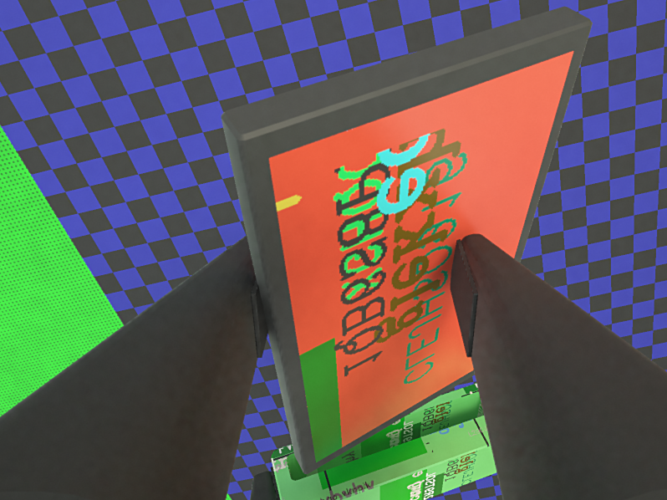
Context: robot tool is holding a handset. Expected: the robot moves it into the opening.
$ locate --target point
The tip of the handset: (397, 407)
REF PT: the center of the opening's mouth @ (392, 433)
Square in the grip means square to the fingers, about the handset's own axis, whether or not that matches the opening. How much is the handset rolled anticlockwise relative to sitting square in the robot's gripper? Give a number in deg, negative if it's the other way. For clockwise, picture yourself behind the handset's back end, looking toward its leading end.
31

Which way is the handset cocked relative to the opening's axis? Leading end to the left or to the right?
left

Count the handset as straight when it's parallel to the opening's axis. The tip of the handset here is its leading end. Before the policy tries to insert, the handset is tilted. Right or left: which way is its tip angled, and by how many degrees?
Left, 2 degrees

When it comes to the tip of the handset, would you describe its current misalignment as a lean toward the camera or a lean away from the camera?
Away

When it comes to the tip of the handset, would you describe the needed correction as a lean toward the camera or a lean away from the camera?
Toward

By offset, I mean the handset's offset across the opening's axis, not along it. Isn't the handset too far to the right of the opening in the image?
Yes

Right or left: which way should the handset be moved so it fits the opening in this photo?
left

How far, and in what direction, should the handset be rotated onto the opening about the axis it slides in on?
12 degrees clockwise

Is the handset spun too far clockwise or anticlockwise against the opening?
anticlockwise

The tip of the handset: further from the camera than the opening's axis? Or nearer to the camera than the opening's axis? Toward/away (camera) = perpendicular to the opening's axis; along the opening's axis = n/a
further

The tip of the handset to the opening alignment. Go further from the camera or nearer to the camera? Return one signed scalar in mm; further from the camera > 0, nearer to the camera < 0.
-1.7

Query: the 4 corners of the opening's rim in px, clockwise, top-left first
(285, 456), (481, 390), (494, 411), (291, 482)

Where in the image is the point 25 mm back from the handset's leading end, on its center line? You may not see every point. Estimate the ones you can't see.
(401, 366)

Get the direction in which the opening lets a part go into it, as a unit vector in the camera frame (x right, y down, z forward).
[0.01, 0.77, 0.64]

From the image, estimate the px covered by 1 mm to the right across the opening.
3.0

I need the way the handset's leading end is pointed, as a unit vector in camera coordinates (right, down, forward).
[-0.01, 0.70, 0.71]

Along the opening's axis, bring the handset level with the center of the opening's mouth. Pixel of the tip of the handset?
(397, 428)
